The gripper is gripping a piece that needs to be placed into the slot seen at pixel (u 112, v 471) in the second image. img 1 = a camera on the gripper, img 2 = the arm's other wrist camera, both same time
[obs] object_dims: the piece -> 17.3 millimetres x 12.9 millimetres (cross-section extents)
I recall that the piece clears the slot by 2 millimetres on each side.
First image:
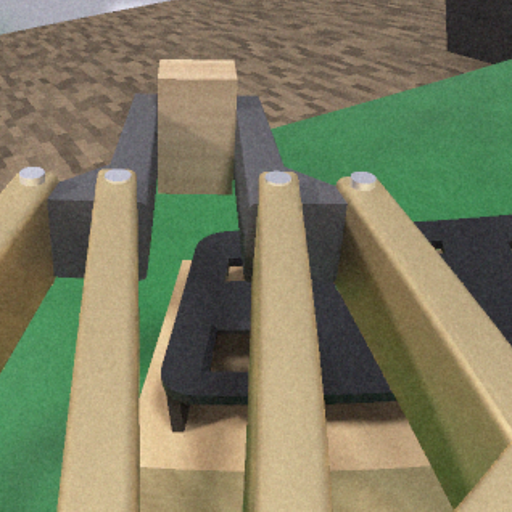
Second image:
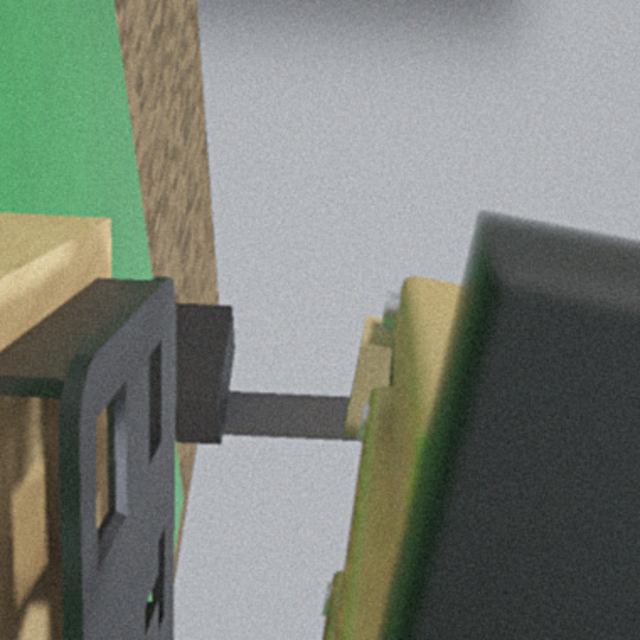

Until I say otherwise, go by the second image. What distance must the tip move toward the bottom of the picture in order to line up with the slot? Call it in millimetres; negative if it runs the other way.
17.9
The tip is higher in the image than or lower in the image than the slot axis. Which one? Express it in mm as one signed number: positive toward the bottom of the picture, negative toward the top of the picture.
-17.9
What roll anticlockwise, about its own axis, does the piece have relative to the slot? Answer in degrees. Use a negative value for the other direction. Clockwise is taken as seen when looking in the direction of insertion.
8
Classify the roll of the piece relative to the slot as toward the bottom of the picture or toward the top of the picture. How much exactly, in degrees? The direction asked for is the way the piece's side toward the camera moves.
down, 8°
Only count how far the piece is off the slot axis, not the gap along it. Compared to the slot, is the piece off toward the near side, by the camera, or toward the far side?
Toward the far side, 10.0 mm.
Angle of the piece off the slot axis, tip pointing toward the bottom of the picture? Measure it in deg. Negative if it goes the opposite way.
-8
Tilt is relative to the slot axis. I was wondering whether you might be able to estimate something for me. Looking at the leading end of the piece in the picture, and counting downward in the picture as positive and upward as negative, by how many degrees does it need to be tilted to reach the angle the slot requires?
+8°
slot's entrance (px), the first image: [256, 345]
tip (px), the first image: [195, 181]
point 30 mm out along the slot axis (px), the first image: [248, 240]
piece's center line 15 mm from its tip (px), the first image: [196, 124]
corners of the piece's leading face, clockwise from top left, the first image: [160, 168], [229, 169], [232, 194], [157, 193]
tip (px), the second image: [354, 374]
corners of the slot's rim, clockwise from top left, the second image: [123, 391], [124, 511], [100, 558], [98, 426]
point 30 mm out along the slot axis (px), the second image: [301, 480]
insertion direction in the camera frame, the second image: [-1.00, -0.05, -0.02]
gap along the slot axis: 38.0 mm
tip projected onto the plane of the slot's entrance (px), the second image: [133, 363]
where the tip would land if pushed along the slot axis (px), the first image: [209, 309]
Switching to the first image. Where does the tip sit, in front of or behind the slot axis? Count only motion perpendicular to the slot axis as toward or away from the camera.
behind
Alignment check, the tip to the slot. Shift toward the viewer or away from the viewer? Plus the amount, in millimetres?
toward, 17.4 mm
